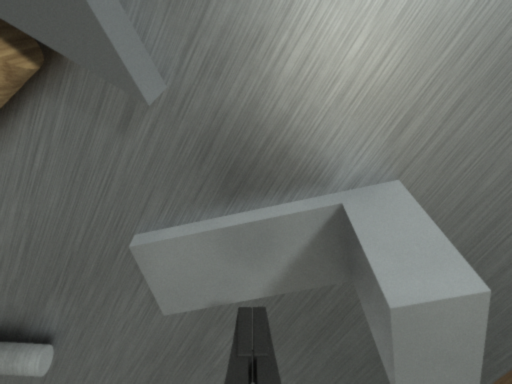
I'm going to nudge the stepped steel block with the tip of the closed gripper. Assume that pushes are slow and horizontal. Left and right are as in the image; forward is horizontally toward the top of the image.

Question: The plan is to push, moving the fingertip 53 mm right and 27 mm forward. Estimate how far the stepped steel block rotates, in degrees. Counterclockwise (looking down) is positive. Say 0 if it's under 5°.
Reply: 0

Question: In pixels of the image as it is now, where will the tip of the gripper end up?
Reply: [388, 270]

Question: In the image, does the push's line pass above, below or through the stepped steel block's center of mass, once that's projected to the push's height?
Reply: Through it

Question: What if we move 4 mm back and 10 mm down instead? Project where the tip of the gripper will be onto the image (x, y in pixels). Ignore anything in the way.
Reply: [252, 309]

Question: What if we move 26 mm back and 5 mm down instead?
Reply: [252, 351]

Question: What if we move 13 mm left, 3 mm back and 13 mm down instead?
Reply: [224, 303]

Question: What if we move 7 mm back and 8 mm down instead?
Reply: [252, 318]

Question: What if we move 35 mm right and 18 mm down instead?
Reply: [326, 288]

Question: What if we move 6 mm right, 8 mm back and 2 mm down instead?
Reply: [265, 329]
